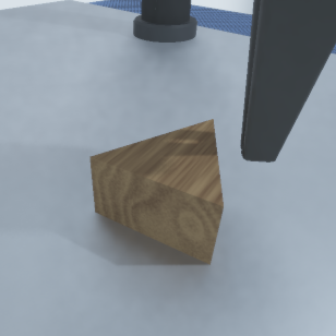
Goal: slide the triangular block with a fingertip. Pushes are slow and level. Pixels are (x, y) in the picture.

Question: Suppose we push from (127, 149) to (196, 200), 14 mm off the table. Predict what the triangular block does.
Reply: It slides, and turns clockwise by about 40° (seen from above).
